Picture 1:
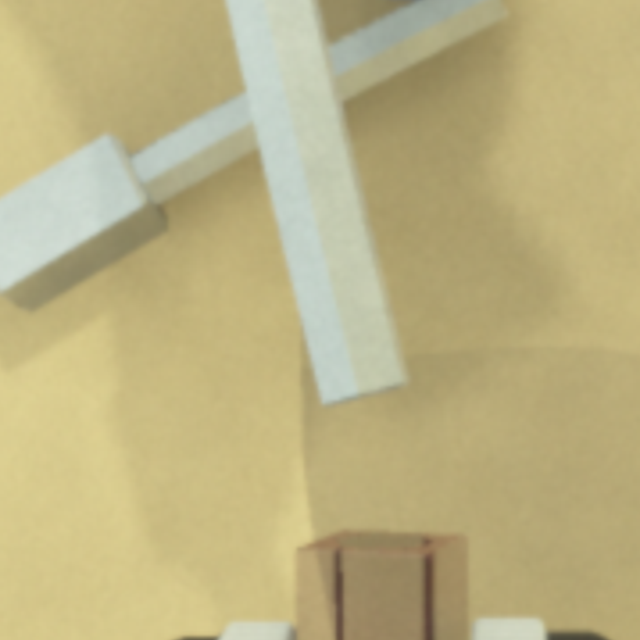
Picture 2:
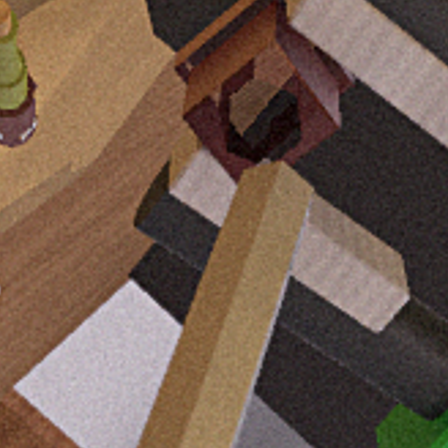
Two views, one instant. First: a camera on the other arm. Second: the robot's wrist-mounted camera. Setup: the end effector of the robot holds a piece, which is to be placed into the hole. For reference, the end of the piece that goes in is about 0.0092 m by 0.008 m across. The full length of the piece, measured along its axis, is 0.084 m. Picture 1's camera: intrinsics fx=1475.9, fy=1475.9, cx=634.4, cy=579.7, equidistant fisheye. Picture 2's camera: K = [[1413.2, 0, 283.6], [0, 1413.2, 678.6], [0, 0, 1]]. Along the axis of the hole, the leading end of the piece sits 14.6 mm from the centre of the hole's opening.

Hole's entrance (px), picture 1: (383, 541)
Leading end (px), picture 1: (367, 396)
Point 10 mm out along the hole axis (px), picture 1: (382, 441)
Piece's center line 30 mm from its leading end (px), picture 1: (295, 98)
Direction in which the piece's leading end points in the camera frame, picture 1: [0.24, 0.96, 0.17]
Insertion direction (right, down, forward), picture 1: [-0.02, 0.98, 0.18]
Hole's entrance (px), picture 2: (260, 123)
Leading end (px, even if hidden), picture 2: (276, 195)
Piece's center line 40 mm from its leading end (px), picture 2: (194, 426)
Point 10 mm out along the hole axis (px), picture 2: (258, 153)
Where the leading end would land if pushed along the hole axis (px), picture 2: (277, 149)
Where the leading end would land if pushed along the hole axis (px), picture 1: (368, 546)
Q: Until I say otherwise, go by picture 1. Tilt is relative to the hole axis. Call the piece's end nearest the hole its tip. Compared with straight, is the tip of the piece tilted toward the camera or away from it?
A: The tip is tilted 3.3° toward the camera.
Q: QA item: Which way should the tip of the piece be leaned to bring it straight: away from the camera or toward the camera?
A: The tip should be leaned 3.3° away from the camera.
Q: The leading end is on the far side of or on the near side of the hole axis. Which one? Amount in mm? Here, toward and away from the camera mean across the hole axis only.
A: Near side, 3.3 mm
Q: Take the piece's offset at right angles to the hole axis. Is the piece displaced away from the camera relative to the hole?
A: No
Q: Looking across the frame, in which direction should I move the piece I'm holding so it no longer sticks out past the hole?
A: To the right.
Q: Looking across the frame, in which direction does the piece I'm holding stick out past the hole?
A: To the left.
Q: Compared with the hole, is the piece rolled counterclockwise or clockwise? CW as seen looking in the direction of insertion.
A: Clockwise
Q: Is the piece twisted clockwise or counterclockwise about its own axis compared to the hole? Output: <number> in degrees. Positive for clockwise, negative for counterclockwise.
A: +19.0
